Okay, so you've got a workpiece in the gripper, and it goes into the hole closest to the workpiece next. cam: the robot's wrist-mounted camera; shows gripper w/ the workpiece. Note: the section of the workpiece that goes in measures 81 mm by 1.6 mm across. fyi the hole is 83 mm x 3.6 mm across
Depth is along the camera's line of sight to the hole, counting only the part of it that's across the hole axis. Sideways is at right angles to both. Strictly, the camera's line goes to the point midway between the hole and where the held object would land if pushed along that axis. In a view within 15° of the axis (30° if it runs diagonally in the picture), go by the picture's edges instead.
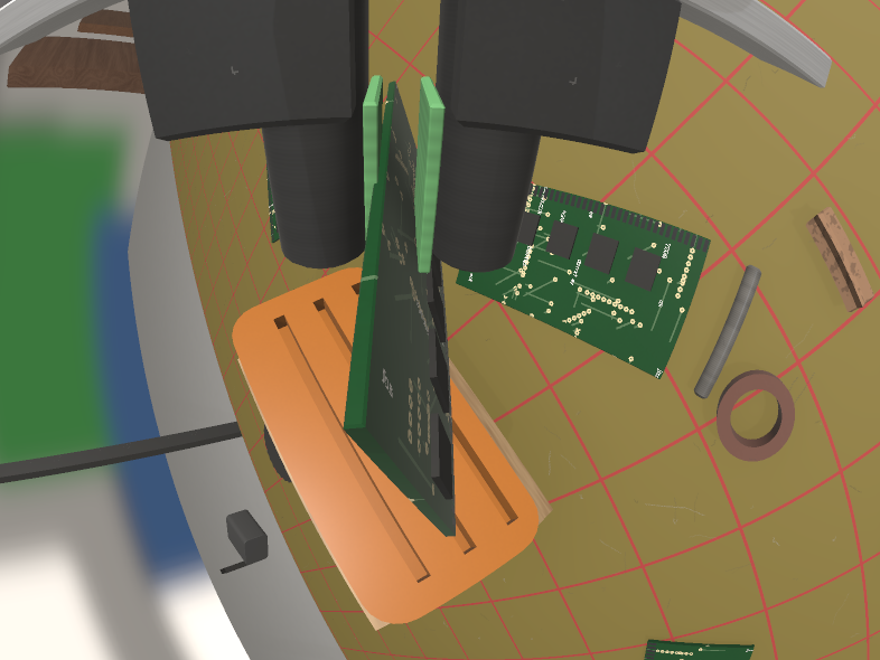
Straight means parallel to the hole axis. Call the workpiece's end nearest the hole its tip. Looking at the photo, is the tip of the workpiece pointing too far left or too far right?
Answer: It's pointing too far right.

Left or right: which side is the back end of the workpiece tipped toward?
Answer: Left

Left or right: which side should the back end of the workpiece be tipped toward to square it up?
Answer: Right

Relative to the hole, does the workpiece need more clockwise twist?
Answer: No.
